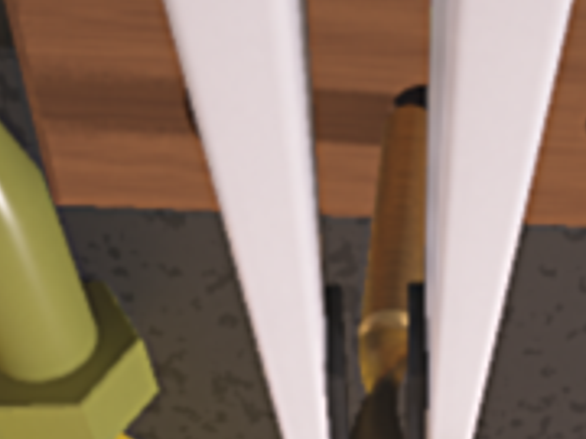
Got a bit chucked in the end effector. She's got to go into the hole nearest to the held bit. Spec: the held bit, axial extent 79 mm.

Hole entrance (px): [420, 117]
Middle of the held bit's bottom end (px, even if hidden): [411, 129]
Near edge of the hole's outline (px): [421, 84]
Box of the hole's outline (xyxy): [388, 84, 453, 147]
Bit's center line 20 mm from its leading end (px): [399, 241]
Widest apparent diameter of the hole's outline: 66 px
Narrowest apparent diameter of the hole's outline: 62 px
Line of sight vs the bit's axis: 35°
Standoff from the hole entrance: 1 mm

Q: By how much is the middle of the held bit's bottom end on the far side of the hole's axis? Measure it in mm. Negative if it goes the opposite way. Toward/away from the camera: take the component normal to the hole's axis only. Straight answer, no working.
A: 1

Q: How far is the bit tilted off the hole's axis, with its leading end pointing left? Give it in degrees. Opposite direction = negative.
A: -3

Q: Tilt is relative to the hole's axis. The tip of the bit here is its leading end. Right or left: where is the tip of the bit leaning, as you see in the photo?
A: right

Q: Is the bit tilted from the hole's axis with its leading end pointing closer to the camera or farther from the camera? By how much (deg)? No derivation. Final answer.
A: 0°

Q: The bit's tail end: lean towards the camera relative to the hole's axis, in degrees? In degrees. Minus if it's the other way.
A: 0
